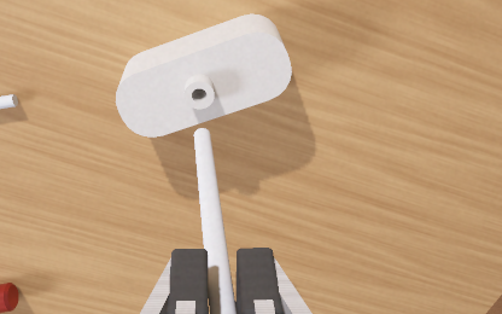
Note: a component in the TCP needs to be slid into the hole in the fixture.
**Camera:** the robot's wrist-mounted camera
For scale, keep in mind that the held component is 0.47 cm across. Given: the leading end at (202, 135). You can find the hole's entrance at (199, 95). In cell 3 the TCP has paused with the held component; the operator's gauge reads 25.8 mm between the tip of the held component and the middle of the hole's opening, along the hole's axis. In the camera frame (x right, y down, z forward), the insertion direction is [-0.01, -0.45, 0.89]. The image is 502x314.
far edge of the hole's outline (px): (199, 102)
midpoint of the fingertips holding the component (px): (222, 282)
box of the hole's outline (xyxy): [191, 88, 206, 102]
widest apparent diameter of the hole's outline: 15 px
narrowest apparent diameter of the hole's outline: 14 px
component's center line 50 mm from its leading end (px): (216, 256)
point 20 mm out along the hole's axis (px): (198, 124)
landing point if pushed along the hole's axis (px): (202, 97)
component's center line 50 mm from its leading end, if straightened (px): (201, 258)
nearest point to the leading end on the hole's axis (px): (198, 133)

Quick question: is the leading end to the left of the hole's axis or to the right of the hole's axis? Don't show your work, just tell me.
right

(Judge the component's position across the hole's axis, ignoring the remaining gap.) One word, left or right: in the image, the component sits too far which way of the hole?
right

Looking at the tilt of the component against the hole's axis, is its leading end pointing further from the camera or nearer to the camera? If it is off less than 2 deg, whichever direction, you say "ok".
ok

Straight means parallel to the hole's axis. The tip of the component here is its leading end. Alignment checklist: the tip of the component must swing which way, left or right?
right

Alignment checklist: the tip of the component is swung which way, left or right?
left
